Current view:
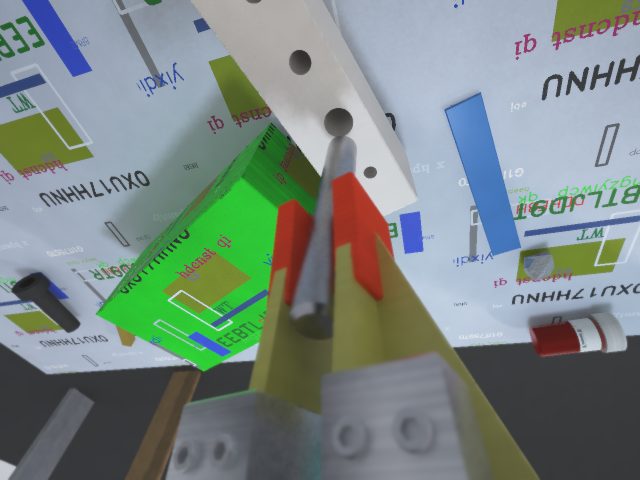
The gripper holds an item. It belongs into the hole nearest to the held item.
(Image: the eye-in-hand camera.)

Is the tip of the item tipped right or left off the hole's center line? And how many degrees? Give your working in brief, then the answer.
Tip at [342, 148]
50 mm back along its center line: [331, 224]
If it were straight, that would be at [336, 225]
The difference has a component of 5.0 px left
At about 3.68 px/mm, that's 5.0 / 3.68 = 1.4 mm
Its tail end leans asin(1.4 / 50) = 2° that way, so its tip points right
Answer: right, 2°

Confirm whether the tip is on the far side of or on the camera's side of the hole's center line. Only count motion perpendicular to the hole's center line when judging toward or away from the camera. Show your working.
Tip at [342, 148], hole at [338, 122]
Gap along the axis ≈ 10.2 mm
Pushed straight in, it lands at [343, 138]
Its miss has a component of 14.6 px away from the camera
Scale that way ≈ 2.42 px/mm
Offset = 14.6 / 2.42 = 6.0 mm
Answer: far side

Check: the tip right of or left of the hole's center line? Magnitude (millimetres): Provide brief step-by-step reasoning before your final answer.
Tip at [342, 148], hole at [338, 122]
Gap along the axis ≈ 10.2 mm
Pushed straight in, it lands at [343, 138]
Its miss has a component of 6.4 px right
Scale that way ≈ 2.46 px/mm
Offset = 6.4 / 2.46 = 2.6 mm
Answer: right, 2.6 mm
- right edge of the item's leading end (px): [353, 149]
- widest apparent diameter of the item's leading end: 22 px
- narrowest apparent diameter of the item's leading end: 20 px
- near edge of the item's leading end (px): [343, 137]
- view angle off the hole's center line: 20°
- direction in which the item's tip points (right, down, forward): [0.11, -0.63, 0.77]
